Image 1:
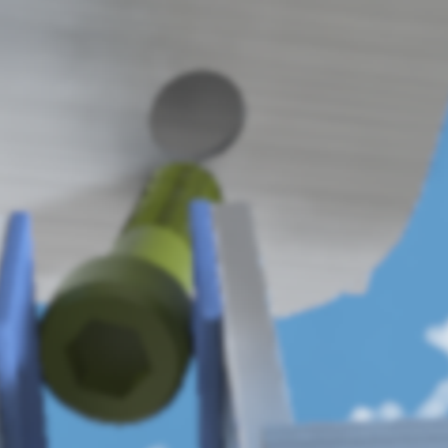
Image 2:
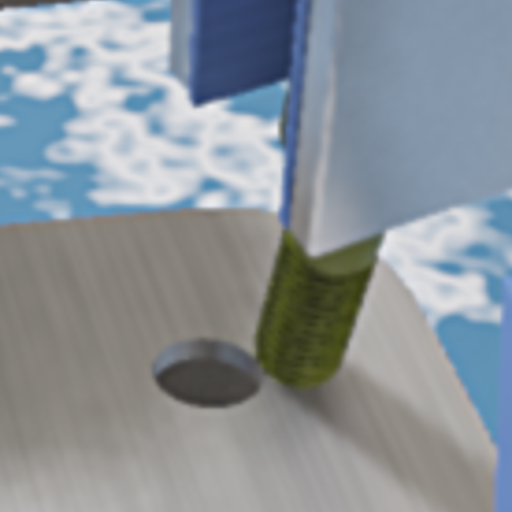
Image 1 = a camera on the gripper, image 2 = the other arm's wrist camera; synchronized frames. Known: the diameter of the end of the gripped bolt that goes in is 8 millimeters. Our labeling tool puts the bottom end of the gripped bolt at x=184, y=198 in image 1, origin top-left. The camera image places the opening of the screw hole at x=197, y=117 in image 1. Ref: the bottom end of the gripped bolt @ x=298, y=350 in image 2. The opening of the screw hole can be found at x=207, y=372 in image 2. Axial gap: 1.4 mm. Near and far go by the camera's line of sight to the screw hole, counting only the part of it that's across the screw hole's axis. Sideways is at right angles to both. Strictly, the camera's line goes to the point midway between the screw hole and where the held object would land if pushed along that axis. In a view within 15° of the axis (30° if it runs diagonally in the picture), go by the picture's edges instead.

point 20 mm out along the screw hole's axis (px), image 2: x=227, y=174
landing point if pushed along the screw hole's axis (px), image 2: x=296, y=363
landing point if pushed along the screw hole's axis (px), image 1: x=181, y=192
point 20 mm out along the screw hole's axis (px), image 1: x=241, y=211
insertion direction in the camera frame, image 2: [-0.01, 0.71, 0.70]
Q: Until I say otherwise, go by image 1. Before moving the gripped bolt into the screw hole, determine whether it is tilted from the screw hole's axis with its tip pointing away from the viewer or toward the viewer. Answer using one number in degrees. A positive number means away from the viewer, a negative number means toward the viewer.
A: 14
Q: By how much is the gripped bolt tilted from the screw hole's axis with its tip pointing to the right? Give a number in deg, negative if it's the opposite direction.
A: 15
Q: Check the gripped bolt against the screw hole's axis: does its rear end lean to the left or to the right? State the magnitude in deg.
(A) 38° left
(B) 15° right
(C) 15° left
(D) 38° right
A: C
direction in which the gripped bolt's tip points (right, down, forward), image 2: [-0.03, 0.42, 0.91]
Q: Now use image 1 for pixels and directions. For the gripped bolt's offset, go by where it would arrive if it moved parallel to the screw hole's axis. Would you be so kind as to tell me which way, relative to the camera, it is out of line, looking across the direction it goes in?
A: Away from the camera
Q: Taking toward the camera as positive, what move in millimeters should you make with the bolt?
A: 6.6 mm
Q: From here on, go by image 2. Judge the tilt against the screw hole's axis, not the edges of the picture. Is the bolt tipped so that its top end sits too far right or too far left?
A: right
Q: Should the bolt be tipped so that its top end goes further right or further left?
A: left
